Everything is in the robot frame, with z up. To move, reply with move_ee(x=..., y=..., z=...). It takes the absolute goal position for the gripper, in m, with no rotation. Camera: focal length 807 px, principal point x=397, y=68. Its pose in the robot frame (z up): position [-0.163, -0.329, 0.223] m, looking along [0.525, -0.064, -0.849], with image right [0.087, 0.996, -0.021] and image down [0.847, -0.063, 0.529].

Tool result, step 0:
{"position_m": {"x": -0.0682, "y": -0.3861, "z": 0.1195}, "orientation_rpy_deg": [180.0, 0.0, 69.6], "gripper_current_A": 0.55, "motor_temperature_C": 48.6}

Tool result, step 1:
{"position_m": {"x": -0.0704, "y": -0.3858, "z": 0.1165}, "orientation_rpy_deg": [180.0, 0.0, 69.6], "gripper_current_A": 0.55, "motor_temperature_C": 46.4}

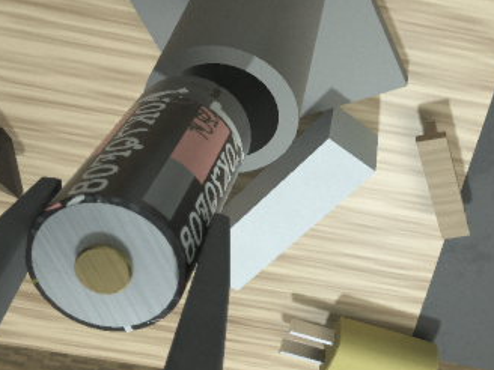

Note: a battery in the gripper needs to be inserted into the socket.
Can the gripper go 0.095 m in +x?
move_ee(x=0.0246, y=-0.3858, z=0.1165)
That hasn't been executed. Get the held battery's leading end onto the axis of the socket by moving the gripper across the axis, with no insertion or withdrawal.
move_ee(x=-0.0660, y=-0.3829, z=0.1165)
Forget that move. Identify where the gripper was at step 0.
{"x": -0.0682, "y": -0.3861, "z": 0.1195}
